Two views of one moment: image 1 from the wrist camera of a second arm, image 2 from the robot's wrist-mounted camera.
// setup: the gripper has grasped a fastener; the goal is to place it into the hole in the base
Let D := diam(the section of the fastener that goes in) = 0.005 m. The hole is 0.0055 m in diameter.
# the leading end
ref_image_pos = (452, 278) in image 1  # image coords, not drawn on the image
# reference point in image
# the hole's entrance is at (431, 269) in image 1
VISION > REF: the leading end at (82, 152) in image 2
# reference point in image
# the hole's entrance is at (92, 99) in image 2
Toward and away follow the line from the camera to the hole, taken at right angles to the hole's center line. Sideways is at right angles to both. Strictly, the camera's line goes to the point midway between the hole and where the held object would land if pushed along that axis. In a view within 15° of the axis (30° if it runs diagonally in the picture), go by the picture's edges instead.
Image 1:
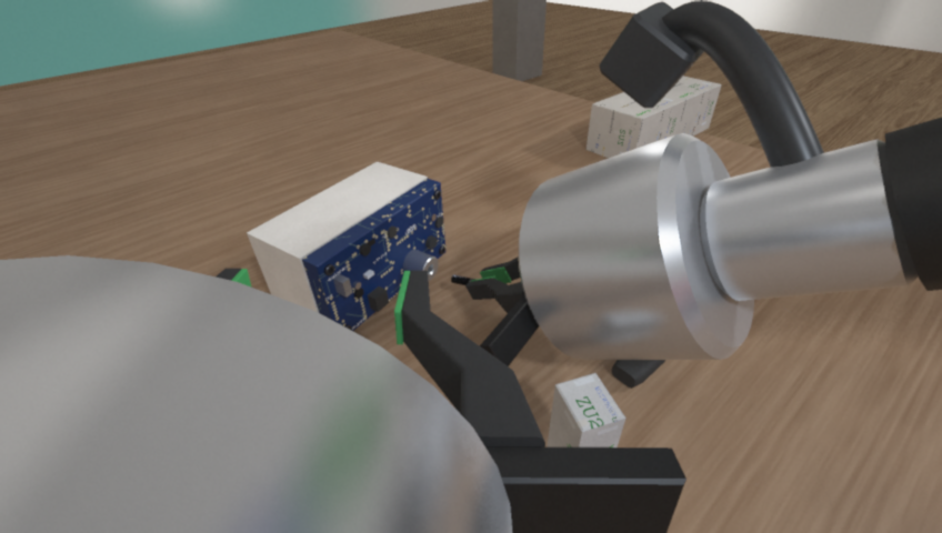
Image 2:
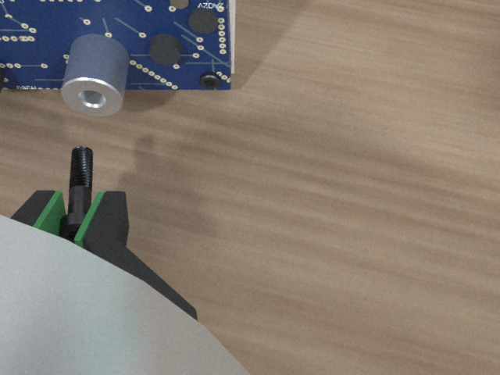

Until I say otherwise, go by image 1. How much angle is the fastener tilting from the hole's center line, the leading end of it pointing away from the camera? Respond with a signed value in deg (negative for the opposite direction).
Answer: -2
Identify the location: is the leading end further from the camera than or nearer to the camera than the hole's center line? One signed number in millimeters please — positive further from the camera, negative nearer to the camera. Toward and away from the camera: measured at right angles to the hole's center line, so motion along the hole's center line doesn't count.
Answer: 0.2
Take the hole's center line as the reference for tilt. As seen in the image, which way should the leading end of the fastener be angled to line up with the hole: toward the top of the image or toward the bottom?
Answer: top
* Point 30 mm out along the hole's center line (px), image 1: (474, 287)
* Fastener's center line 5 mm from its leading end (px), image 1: (460, 280)
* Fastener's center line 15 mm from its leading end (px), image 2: (79, 205)
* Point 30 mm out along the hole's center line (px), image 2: (71, 206)
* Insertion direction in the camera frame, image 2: [0.01, -0.87, 0.49]
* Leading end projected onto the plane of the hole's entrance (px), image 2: (92, 99)
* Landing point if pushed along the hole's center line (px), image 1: (431, 269)
